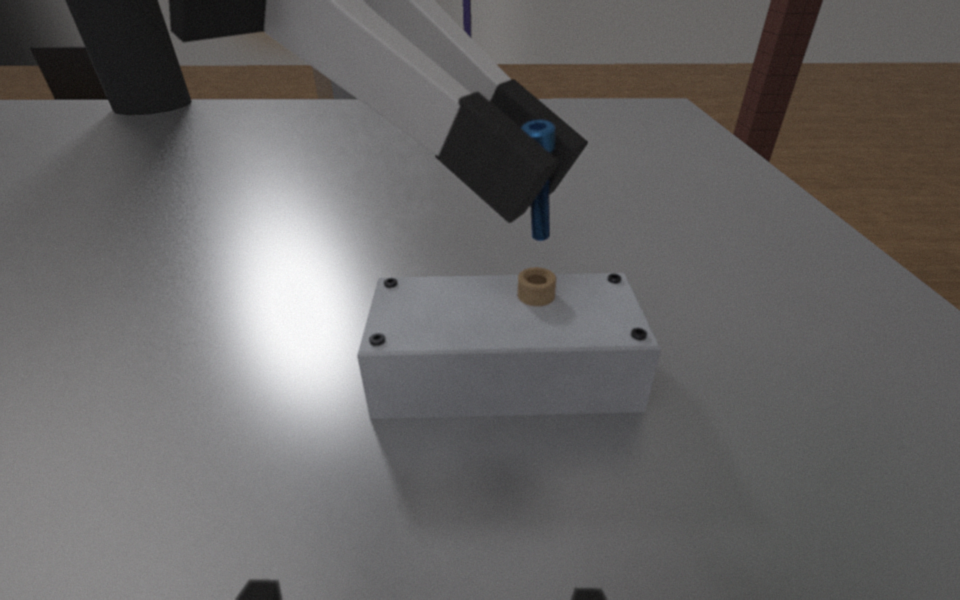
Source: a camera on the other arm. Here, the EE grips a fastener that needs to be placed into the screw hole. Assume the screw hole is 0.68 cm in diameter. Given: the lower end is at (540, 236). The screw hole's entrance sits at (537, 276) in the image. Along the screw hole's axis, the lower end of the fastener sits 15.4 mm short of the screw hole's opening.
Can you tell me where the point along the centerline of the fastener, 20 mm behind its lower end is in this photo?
(539, 180)

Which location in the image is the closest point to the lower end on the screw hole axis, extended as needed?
(539, 236)

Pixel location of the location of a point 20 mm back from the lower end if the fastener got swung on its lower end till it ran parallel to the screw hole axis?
(544, 176)

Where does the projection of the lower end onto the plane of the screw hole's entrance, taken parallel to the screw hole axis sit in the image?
(538, 276)

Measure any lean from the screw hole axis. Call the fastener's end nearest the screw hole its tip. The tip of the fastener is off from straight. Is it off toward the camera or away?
away

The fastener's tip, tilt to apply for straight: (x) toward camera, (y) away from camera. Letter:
x

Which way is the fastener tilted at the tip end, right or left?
Right

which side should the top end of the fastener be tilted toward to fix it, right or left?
right
